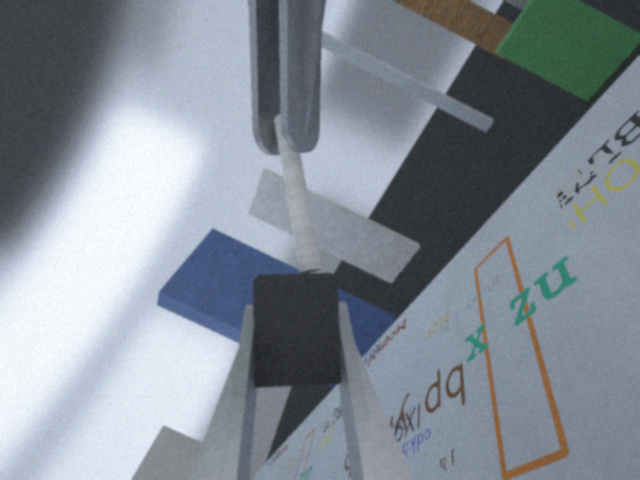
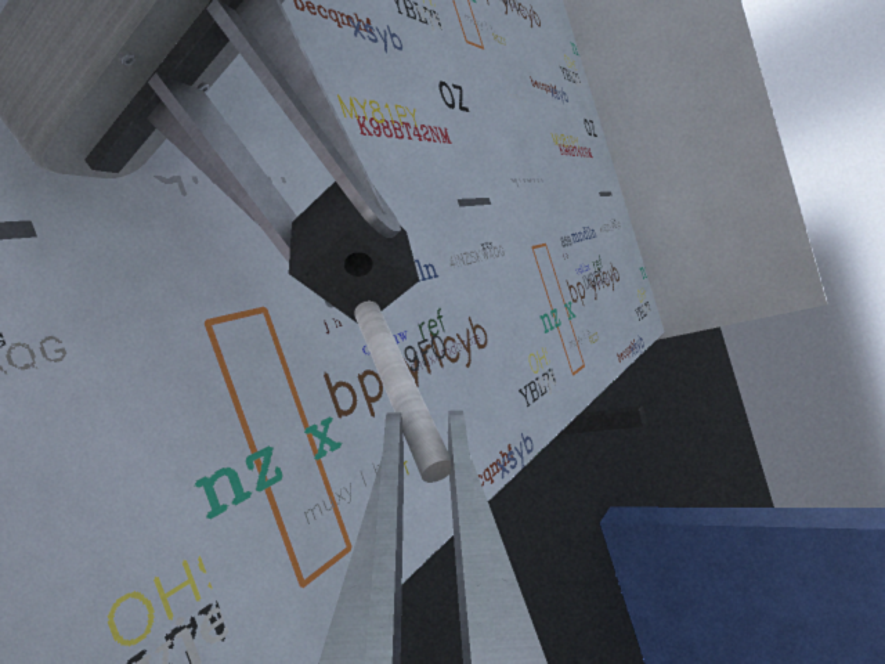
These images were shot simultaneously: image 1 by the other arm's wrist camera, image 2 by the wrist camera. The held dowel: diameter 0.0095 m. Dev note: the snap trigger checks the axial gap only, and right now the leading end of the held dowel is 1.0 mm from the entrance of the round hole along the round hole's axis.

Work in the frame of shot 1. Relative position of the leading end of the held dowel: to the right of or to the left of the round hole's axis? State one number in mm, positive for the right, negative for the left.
12

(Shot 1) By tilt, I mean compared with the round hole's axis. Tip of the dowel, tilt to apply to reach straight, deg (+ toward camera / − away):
-7°

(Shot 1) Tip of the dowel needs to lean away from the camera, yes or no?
Yes

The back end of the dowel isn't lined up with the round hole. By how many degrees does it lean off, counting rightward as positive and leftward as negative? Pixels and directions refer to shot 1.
-8°

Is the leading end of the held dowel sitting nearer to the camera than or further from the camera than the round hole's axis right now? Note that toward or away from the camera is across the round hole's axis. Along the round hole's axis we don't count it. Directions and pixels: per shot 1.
further

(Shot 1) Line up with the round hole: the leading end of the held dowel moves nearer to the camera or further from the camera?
nearer

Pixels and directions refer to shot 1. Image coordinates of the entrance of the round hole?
(281, 274)

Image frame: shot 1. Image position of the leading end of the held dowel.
(310, 271)

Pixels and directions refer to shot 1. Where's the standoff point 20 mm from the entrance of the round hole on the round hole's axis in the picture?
(280, 222)

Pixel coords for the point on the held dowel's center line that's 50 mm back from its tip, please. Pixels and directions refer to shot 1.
(291, 164)

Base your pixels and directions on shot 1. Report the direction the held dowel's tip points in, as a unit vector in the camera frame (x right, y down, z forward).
[0.18, 0.97, -0.19]

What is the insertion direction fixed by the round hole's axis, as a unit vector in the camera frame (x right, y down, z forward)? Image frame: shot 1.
[0.03, 1.00, -0.08]

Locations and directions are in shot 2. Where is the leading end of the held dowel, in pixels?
(367, 311)

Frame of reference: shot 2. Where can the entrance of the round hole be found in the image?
(358, 264)

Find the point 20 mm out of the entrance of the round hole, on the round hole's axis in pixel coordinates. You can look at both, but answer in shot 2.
(362, 299)

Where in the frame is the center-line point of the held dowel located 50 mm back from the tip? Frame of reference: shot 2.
(410, 409)

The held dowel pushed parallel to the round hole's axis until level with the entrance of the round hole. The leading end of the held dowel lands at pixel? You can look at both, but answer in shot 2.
(366, 309)

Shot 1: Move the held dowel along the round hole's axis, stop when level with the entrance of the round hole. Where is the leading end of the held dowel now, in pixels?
(310, 273)

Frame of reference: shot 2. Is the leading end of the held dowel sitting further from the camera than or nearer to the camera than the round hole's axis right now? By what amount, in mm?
further, 20 mm
